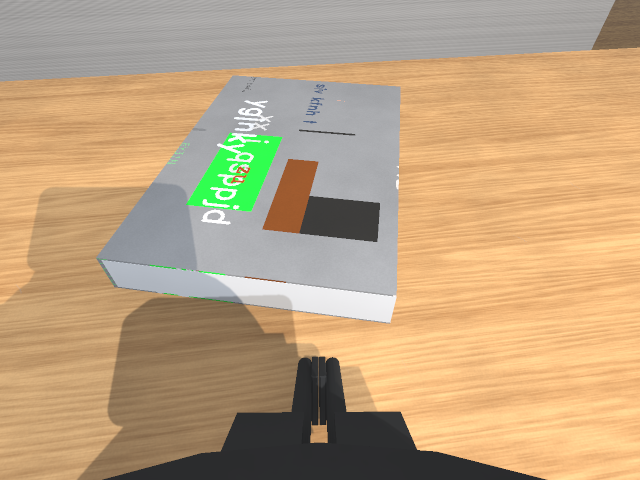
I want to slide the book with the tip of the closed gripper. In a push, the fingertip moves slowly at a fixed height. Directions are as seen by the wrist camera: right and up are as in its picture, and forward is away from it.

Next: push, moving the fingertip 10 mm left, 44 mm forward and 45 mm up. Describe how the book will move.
It slides along with almost no turn.

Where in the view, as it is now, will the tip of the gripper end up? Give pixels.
(298, 249)

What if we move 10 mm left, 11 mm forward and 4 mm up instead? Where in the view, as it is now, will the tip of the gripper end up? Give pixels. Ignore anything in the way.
(293, 357)

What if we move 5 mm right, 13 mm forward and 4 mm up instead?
(331, 356)

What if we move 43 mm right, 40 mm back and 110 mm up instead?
(484, 5)
